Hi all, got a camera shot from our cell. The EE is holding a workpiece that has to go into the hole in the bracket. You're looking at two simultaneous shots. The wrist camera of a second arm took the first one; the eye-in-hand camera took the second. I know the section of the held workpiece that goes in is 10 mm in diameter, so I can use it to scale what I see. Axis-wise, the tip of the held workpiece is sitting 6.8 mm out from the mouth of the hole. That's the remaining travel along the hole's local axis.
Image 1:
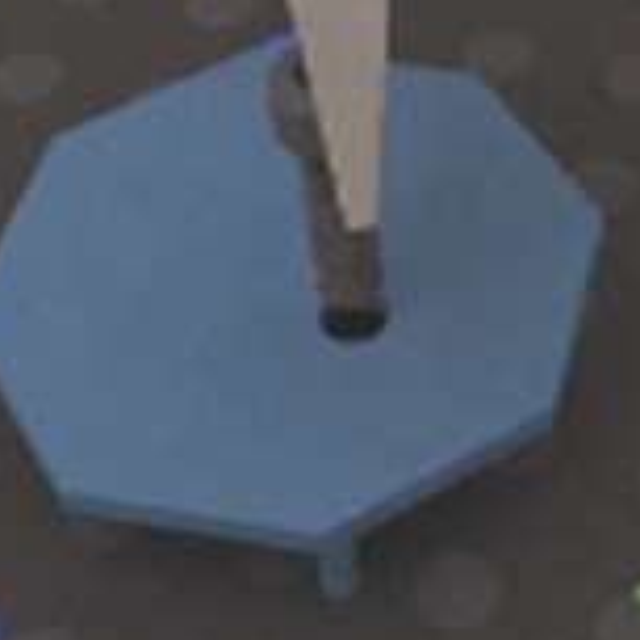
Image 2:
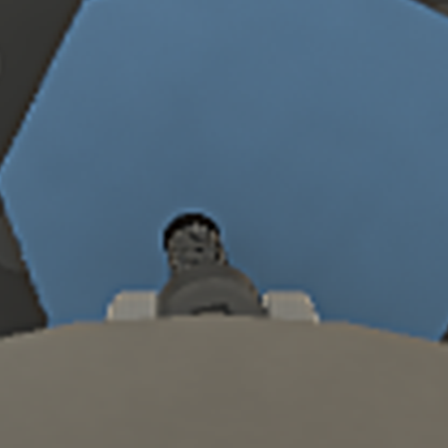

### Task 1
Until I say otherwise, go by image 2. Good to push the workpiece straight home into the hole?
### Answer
Yes. It's lined up and straight, so guide it straight in.
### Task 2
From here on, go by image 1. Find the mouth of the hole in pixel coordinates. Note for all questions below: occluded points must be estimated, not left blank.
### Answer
(354, 315)
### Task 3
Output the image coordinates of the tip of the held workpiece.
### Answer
(350, 283)
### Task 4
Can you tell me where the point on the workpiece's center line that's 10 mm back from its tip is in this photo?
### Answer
(344, 236)
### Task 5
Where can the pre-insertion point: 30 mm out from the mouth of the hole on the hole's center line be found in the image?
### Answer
(335, 171)
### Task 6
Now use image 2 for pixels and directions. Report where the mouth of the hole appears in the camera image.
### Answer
(192, 240)
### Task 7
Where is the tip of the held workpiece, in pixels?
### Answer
(195, 250)
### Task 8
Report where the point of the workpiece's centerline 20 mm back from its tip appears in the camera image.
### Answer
(202, 284)
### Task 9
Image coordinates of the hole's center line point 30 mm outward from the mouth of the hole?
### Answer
(204, 290)
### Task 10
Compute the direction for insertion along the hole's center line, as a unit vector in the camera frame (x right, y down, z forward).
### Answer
[-0.08, 0.00, 1.00]
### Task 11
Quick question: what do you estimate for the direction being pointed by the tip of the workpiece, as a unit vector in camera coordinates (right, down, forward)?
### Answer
[-0.08, 0.01, 1.00]
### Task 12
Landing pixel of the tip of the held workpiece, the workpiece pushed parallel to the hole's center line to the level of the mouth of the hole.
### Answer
(192, 240)
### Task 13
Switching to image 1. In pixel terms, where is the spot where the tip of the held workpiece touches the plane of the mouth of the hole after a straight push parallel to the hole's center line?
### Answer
(354, 314)
